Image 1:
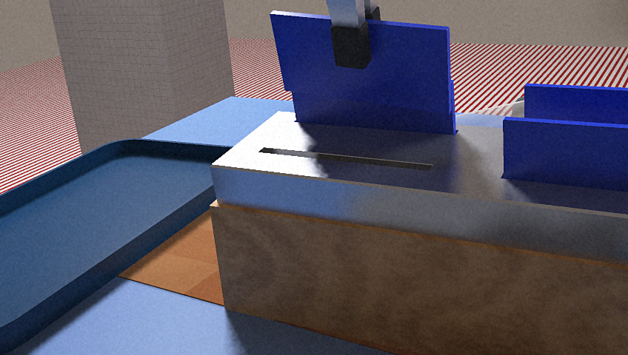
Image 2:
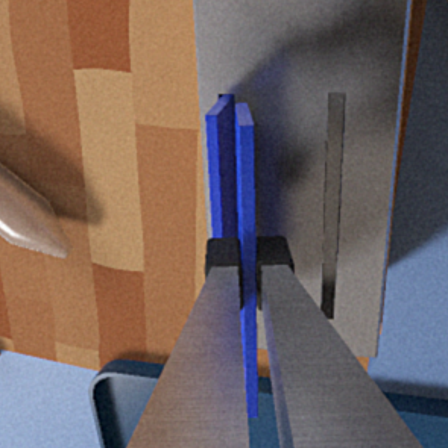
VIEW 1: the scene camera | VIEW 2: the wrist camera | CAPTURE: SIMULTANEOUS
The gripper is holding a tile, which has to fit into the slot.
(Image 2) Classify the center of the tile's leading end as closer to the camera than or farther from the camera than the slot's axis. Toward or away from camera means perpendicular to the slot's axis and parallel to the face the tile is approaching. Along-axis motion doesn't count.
Farther

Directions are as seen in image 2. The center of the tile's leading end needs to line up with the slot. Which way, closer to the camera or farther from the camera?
Closer

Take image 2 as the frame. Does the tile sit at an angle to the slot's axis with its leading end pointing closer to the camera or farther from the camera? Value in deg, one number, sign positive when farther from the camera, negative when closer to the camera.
7

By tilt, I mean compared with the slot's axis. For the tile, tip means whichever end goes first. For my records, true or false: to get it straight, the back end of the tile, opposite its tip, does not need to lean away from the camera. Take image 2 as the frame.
False

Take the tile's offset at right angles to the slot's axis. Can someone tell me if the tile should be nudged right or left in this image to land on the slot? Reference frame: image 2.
It should be nudged right.

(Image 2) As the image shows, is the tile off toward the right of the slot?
No
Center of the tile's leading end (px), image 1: (364, 100)
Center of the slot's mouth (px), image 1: (340, 158)
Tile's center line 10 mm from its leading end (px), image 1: (361, 78)
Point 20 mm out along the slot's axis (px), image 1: (334, 109)
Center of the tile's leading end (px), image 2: (243, 231)
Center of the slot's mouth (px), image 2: (331, 217)
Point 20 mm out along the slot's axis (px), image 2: (330, 247)
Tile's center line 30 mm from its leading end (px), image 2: (248, 276)
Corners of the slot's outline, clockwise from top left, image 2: (328, 93), (345, 93), (334, 320), (320, 319)
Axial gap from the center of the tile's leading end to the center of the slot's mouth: 13.9 mm
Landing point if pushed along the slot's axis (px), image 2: (250, 212)
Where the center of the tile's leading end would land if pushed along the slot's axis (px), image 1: (367, 132)
